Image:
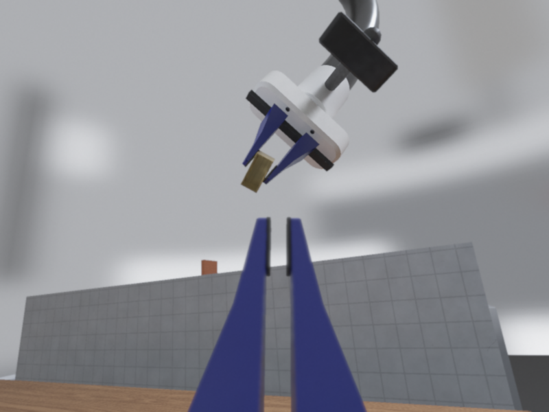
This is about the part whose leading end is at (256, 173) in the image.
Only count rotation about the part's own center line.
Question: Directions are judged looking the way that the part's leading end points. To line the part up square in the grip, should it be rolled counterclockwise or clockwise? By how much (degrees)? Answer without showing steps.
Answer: Counterclockwise, 12.6°

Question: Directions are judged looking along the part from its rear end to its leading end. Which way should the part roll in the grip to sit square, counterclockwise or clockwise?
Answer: Counterclockwise
